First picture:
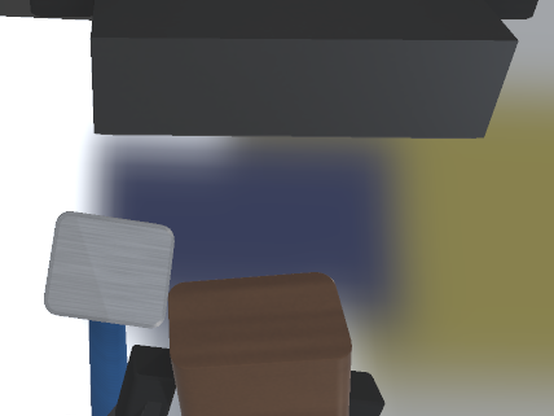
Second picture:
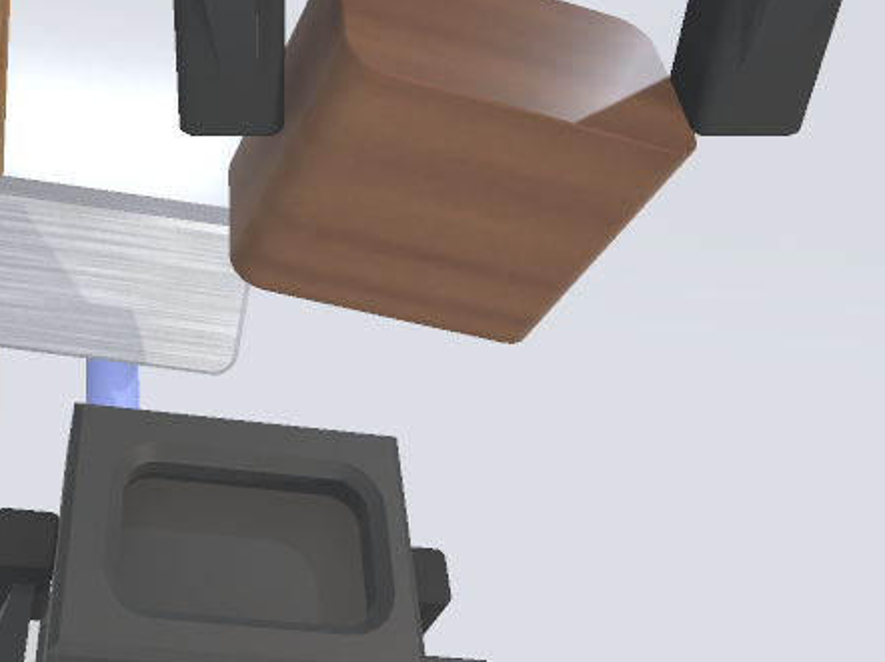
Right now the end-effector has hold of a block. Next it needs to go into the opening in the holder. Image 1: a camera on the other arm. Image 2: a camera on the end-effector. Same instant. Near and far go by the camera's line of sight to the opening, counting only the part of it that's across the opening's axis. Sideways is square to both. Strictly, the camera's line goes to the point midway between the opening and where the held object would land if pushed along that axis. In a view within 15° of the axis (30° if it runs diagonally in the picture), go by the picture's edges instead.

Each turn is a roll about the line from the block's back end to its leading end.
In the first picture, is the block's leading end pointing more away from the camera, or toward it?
Toward
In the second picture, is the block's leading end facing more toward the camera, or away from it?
Away
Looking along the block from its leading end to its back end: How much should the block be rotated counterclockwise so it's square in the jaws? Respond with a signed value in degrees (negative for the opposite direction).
+2
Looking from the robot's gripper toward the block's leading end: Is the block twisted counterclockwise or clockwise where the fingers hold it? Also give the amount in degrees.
Counterclockwise, 2 deg
